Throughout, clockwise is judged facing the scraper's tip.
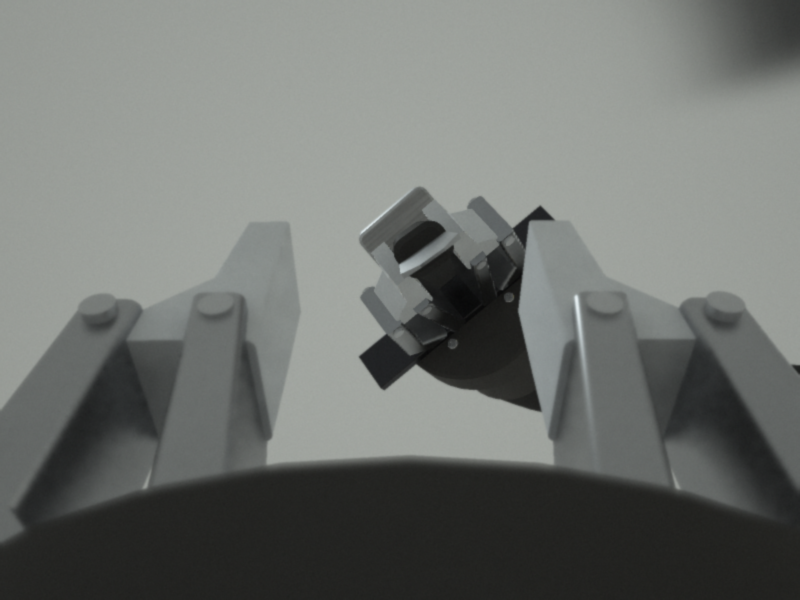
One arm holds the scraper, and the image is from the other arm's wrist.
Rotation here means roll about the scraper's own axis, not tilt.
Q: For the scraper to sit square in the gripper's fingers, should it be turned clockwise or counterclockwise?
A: counterclockwise
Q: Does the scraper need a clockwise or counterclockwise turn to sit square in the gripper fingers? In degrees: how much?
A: counterclockwise, 5 degrees
